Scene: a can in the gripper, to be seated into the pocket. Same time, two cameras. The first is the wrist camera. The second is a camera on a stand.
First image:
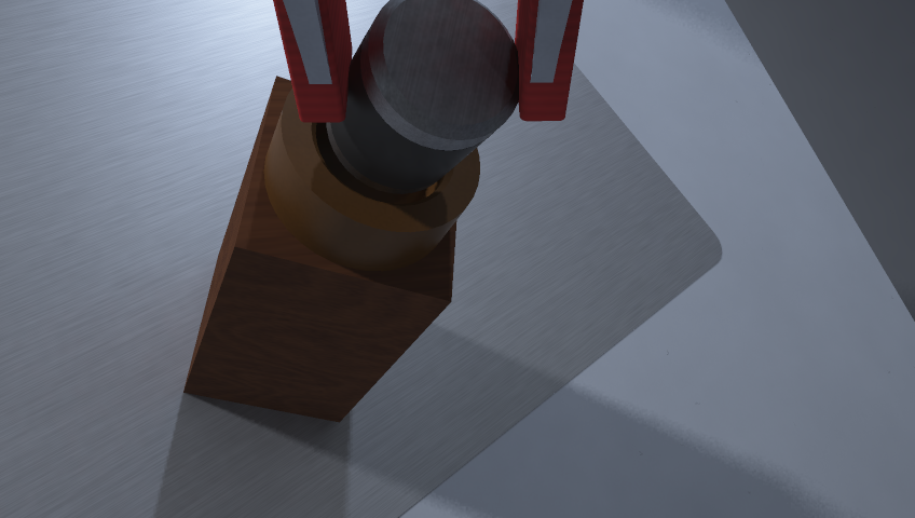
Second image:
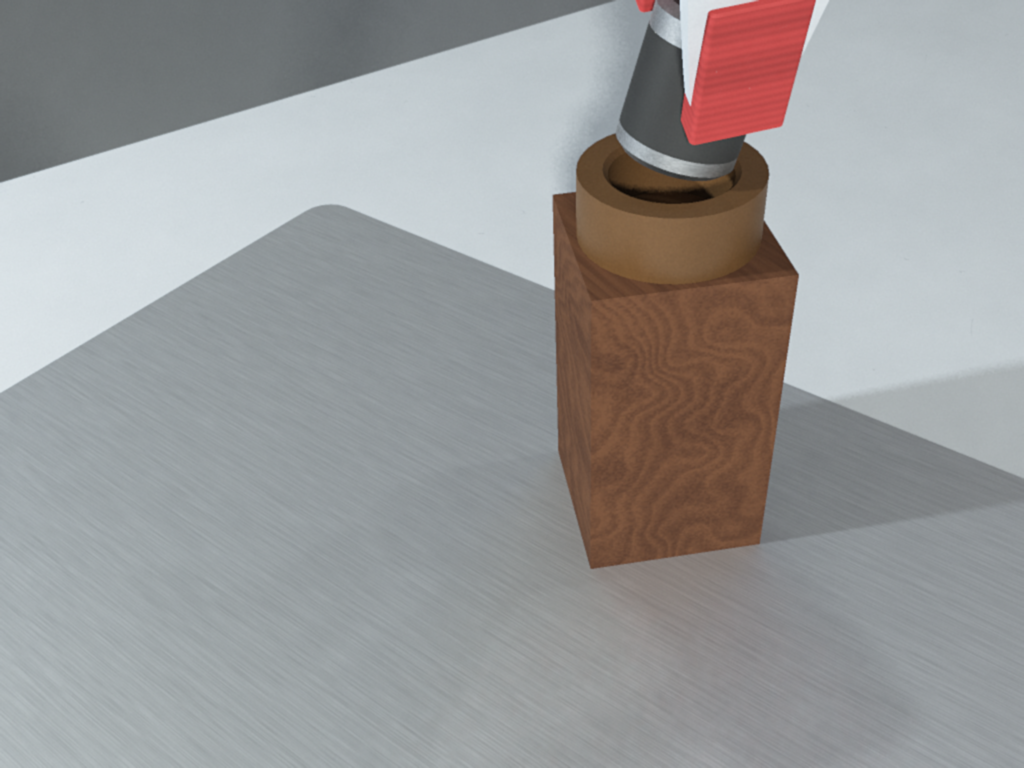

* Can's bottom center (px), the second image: (672, 155)
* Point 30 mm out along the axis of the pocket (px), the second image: (678, 47)
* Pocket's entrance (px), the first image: (385, 141)
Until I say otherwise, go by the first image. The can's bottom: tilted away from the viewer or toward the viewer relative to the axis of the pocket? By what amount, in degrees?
15° away
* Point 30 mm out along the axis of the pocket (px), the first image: (437, 47)
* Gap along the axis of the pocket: 3.6 mm
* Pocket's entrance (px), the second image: (671, 168)
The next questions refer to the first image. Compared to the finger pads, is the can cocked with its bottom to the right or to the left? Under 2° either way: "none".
Left
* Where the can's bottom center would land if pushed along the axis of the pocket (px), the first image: (385, 141)
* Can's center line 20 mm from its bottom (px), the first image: (422, 93)
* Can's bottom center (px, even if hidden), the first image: (391, 131)
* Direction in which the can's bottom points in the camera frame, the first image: [-0.38, 0.22, 0.90]
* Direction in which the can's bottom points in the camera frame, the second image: [-0.22, 0.78, 0.58]
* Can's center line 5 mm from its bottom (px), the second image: (679, 135)
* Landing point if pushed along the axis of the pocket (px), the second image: (671, 168)
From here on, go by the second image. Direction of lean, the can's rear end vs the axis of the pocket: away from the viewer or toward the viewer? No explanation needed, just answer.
Away
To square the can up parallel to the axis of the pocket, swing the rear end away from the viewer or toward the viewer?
Toward
